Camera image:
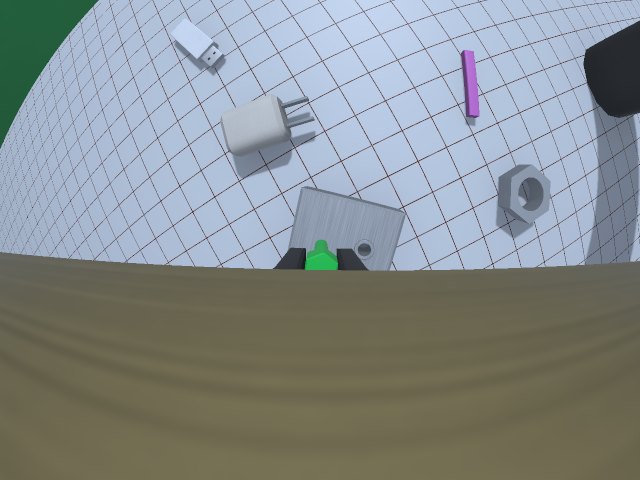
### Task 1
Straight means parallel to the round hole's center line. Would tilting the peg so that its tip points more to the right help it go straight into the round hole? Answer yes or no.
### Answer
yes
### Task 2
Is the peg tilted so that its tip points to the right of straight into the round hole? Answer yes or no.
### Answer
no
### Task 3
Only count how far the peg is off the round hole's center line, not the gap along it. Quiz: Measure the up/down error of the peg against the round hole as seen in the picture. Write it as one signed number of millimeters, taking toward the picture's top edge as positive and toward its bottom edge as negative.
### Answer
+5.0 mm
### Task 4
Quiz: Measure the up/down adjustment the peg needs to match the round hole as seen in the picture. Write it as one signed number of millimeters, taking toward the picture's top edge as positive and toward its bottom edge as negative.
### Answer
-5.0 mm
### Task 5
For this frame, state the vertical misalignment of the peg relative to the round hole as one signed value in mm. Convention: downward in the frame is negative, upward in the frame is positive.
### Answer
+5.0 mm
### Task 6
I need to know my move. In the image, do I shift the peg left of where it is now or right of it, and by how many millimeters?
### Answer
Right of it, 22.2 mm
